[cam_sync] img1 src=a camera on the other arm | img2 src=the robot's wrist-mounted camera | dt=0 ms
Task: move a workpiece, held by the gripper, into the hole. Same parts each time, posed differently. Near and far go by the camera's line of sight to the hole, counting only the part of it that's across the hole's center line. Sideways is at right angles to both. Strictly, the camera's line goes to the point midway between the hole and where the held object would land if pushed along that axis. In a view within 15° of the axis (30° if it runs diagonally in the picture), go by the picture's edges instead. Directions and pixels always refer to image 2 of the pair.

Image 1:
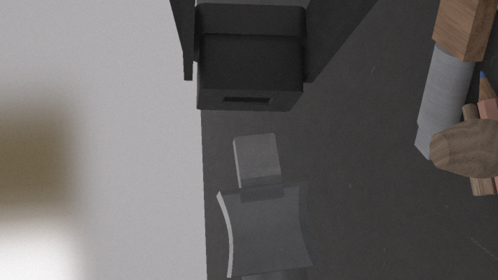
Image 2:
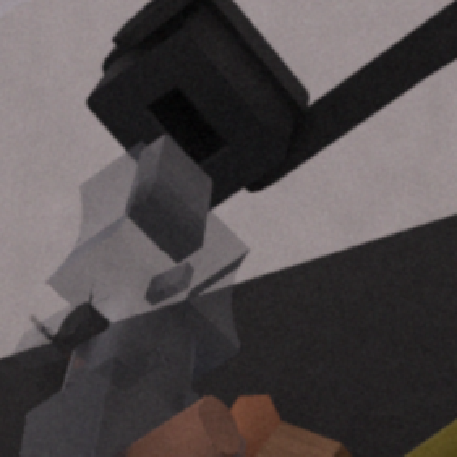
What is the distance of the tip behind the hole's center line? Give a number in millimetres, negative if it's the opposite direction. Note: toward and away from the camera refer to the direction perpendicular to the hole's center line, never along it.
1.2
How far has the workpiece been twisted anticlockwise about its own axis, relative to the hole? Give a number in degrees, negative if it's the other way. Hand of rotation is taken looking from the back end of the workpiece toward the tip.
0.0
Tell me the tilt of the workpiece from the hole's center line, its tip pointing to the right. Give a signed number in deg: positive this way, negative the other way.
-7.0
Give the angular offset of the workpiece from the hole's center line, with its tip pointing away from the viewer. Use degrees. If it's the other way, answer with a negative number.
-3.3
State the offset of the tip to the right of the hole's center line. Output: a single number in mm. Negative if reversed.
1.1

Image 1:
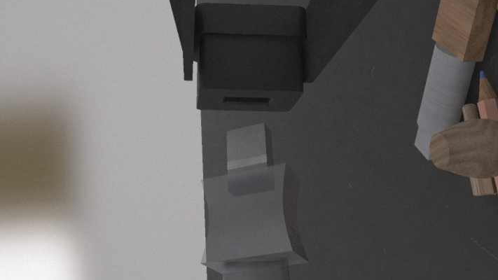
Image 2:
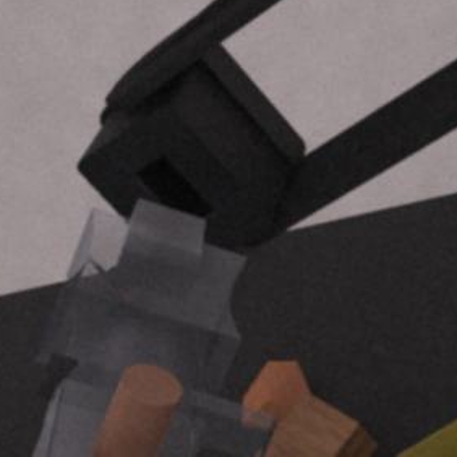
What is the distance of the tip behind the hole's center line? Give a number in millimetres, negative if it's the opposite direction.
-1.6
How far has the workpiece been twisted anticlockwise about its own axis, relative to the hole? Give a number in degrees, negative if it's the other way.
30.4
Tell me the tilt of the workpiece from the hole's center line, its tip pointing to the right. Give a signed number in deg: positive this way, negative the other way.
-6.1
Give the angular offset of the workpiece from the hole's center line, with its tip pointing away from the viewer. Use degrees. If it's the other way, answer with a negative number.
12.4
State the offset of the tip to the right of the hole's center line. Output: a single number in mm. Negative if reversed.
0.9

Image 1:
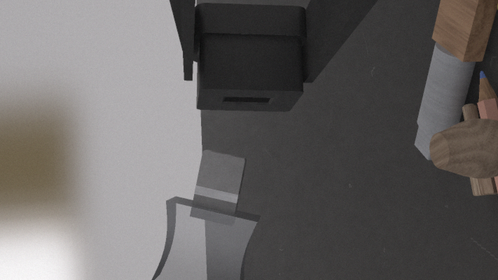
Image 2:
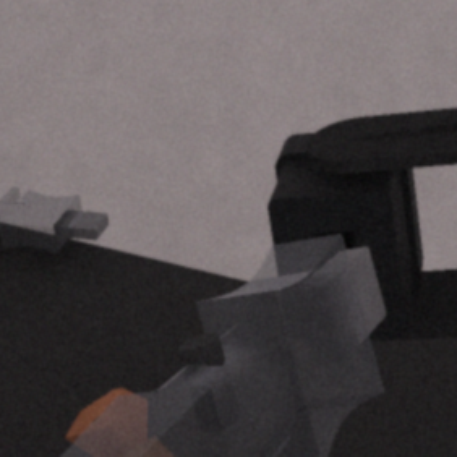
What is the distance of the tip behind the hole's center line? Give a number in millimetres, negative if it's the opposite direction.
-8.7
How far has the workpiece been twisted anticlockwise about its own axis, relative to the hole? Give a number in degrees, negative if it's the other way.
11.6
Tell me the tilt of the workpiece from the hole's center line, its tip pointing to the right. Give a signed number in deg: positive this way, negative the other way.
17.2
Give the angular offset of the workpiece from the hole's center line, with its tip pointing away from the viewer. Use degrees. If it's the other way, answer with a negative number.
5.2
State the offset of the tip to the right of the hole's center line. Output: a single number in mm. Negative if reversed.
4.6

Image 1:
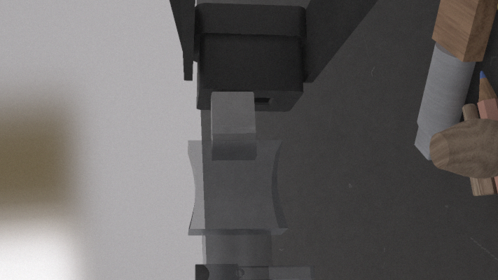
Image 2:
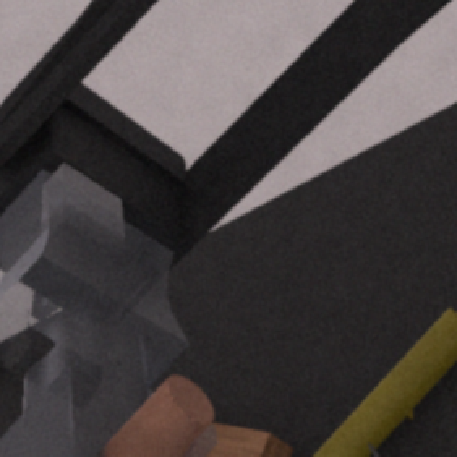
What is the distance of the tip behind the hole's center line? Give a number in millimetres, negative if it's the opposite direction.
-9.8
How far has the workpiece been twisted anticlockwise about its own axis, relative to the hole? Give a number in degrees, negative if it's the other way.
0.9
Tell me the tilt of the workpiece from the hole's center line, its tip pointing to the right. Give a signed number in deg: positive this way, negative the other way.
-3.6
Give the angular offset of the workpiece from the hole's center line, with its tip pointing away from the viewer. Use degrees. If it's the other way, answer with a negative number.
3.0
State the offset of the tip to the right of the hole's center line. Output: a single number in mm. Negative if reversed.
0.7

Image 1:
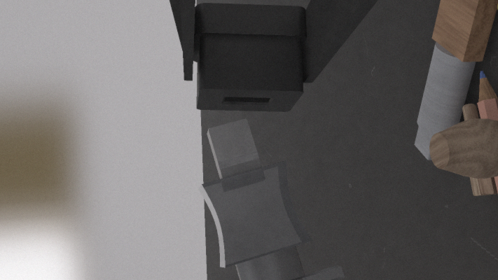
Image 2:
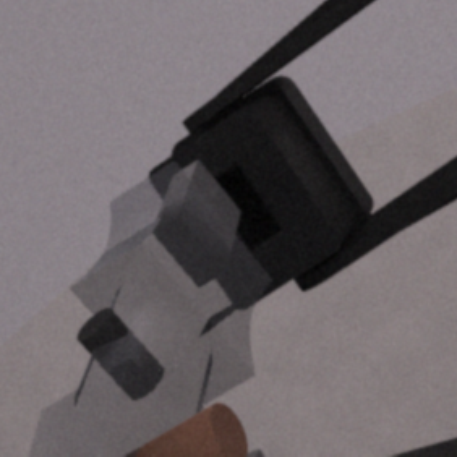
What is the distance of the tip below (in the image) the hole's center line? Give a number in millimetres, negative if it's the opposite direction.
-4.5
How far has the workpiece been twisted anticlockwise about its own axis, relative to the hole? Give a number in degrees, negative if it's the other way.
-1.7
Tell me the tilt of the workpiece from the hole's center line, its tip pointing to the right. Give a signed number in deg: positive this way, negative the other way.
-8.1
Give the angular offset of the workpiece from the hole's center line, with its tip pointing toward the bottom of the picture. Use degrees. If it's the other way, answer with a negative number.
-14.6
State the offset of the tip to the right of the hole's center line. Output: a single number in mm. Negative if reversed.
-3.8

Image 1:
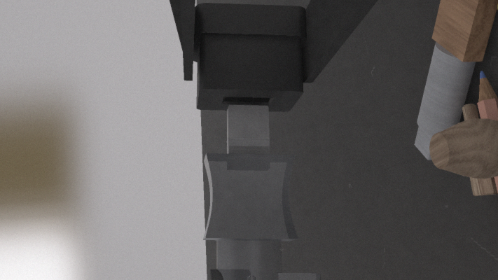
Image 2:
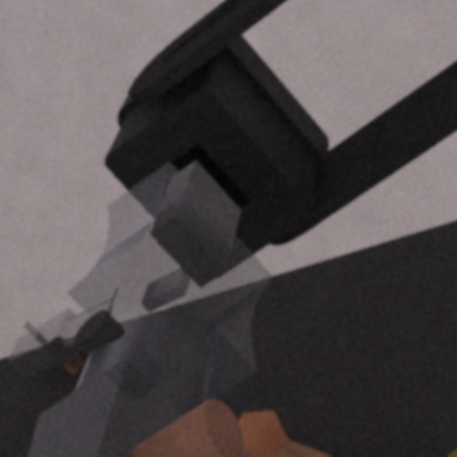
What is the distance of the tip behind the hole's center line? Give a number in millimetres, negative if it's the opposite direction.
0.0
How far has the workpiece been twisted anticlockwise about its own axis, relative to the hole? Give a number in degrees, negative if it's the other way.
0.0
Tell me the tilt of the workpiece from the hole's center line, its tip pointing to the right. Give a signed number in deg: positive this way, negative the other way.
0.0
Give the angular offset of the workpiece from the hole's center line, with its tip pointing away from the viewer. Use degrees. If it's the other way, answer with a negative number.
0.0
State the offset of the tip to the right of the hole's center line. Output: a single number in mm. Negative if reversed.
0.0
